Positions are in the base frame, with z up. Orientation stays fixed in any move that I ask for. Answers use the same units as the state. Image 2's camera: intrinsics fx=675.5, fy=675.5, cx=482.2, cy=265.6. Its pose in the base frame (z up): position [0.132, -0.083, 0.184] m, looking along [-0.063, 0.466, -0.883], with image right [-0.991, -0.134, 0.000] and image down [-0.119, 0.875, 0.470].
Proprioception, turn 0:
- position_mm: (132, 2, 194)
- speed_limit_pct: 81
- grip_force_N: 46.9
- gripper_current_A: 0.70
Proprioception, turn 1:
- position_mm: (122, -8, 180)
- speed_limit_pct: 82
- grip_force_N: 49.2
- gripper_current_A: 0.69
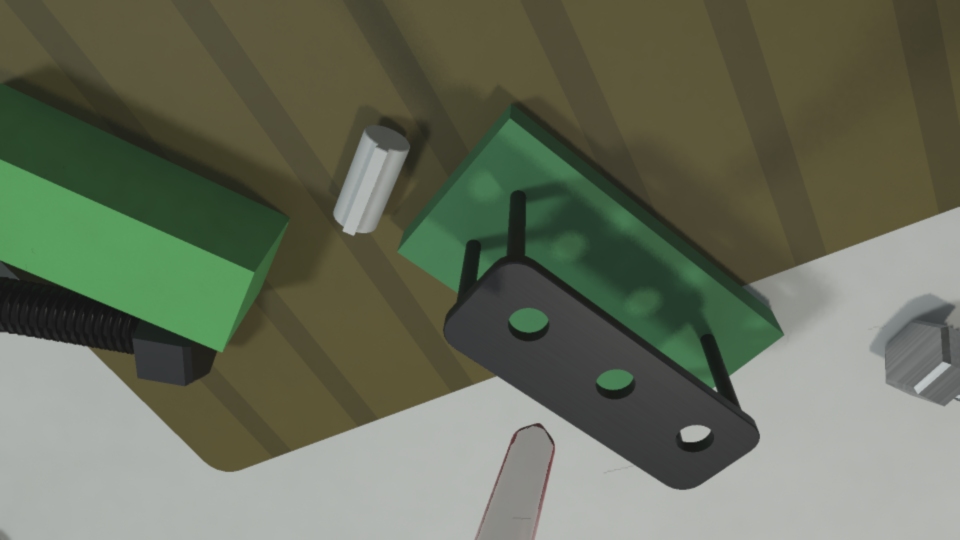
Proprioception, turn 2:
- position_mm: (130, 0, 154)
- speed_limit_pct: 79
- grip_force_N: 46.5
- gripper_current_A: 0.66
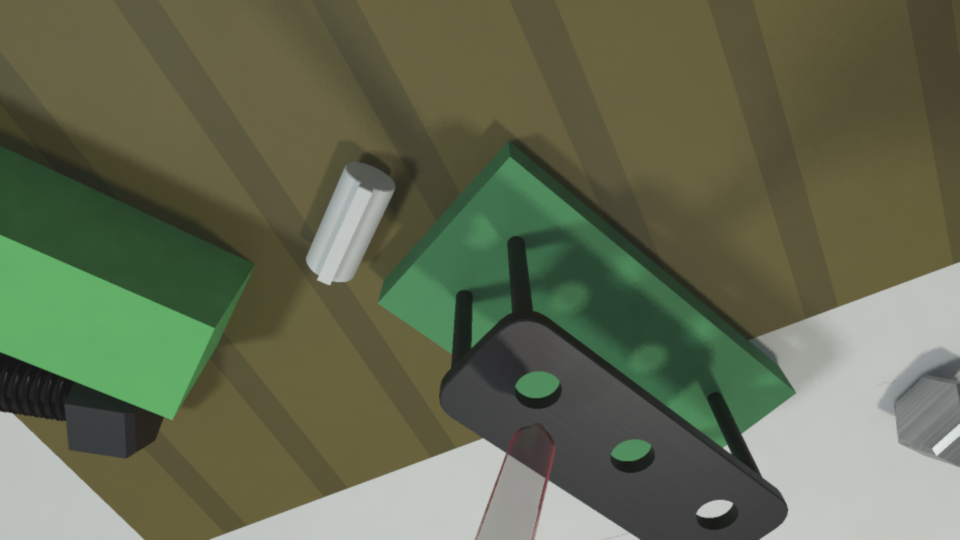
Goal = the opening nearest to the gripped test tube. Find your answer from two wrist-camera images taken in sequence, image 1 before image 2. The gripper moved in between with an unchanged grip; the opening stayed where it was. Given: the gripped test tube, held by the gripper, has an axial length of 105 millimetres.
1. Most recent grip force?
46.5 N
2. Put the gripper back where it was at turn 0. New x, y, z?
(132, 2, 194)
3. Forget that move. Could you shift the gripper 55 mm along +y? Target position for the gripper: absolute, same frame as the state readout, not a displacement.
(130, 55, 154)
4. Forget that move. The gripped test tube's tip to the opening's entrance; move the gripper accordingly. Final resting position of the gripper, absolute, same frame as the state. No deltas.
(130, -4, 147)
